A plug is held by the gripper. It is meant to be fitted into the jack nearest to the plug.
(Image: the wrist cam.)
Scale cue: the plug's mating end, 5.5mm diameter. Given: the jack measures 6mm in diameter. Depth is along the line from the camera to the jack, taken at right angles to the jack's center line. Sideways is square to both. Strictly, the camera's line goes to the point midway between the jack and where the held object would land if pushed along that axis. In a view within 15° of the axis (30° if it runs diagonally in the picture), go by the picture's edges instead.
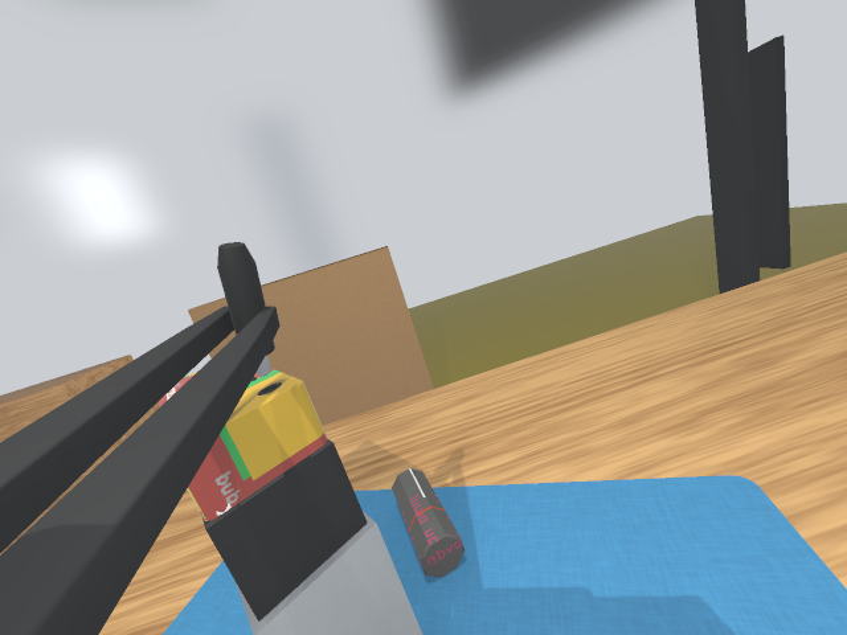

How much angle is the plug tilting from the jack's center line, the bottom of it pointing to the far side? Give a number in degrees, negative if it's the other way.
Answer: 19
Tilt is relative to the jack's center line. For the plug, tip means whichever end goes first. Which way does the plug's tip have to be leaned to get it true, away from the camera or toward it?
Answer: Toward
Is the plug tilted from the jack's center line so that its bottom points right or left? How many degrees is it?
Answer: 8 degrees left
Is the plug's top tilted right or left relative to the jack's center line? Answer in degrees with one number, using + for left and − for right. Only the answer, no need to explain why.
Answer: -8
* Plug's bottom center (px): (264, 373)
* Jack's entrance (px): (269, 388)
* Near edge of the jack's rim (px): (270, 390)
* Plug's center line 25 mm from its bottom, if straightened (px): (238, 316)
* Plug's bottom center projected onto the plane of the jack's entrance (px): (270, 386)
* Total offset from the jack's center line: 2 mm
